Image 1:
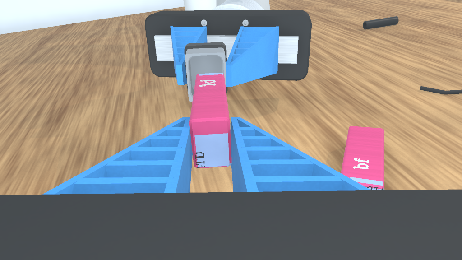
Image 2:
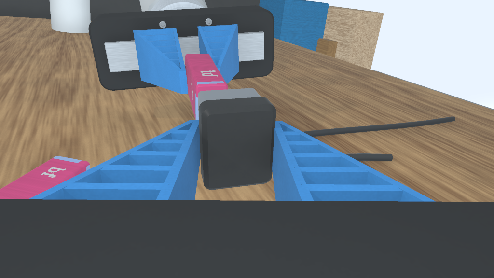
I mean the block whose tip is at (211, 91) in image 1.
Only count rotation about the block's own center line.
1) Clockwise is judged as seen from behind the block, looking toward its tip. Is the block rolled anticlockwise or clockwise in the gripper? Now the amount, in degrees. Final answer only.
anticlockwise, 3.8°

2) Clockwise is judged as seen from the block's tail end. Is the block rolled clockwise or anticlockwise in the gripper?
anticlockwise

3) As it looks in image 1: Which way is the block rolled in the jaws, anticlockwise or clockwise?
anticlockwise
